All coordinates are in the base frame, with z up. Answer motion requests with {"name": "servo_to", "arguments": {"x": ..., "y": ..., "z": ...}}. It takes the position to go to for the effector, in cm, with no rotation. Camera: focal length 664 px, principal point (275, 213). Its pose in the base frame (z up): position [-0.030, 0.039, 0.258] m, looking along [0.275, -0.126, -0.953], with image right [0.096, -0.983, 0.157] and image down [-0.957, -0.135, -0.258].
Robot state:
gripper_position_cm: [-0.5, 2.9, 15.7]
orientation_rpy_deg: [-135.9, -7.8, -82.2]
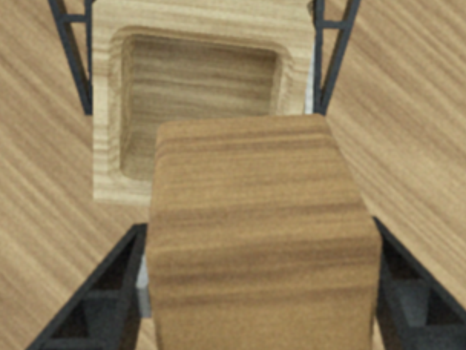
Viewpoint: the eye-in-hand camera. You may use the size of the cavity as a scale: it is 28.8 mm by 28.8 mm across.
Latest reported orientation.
[-135.9, -7.8, -82.2]
